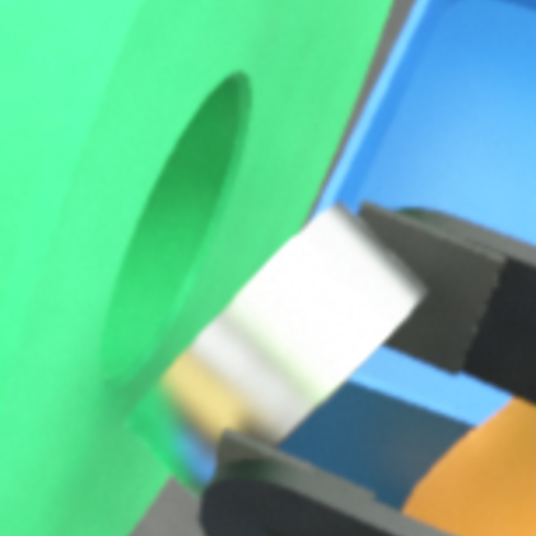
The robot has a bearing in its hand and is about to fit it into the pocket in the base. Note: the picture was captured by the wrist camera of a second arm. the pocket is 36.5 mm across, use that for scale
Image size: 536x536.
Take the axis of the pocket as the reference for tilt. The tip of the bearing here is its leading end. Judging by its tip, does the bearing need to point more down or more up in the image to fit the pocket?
down
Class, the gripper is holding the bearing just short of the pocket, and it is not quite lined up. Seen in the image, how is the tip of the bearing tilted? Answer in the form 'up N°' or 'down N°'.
up 21°
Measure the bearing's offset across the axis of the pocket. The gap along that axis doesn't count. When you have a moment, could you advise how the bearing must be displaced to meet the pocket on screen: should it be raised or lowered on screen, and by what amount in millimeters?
Raised, 5.7 mm
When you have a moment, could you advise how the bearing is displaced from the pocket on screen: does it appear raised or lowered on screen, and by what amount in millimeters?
Lowered, 5.7 mm
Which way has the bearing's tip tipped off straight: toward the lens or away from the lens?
Toward the lens, by 8°.
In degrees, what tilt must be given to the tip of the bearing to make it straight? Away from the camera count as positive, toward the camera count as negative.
+8°
